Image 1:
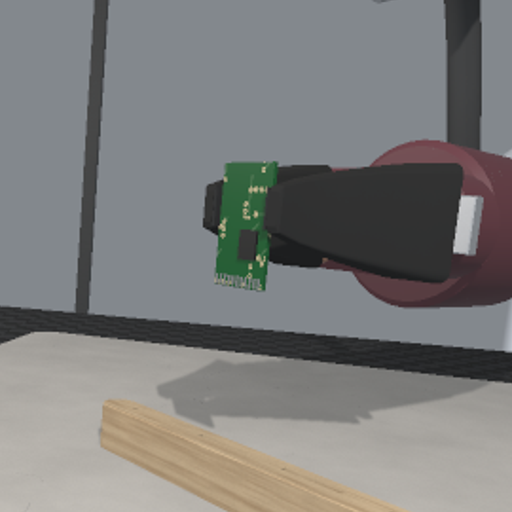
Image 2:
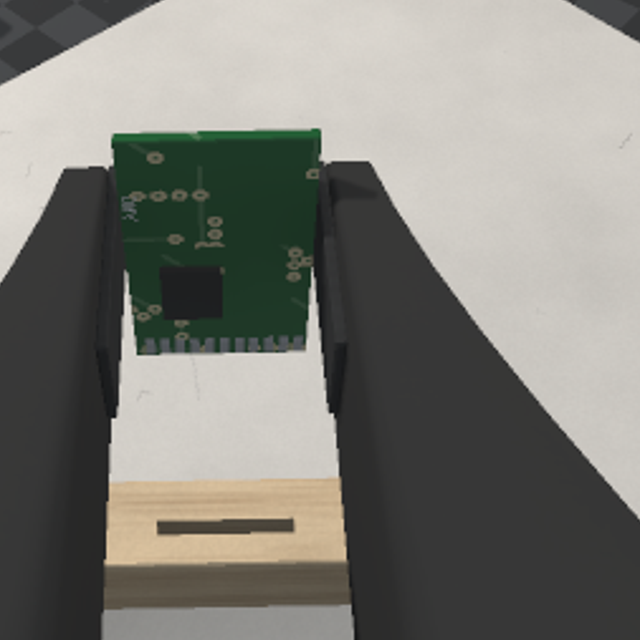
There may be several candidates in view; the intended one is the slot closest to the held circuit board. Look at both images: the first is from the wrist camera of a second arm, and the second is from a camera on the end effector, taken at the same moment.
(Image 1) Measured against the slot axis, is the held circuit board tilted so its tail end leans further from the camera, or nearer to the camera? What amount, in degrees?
0°
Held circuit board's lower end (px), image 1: [238, 287]
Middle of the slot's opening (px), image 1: [222, 443]
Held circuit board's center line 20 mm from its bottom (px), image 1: [244, 230]
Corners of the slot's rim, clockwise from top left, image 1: [197, 434], [202, 434], [249, 453], [244, 454]
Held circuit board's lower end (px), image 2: [221, 349]
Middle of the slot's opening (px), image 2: [225, 526]
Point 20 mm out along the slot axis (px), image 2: [224, 472]
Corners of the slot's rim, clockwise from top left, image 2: [156, 520], [293, 518], [295, 532], [156, 535]
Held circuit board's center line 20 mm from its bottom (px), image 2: [219, 261]
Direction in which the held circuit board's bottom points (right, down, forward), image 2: [0.02, 0.73, 0.68]
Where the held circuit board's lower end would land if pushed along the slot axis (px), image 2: [225, 528]
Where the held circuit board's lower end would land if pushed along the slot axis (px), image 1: [223, 443]
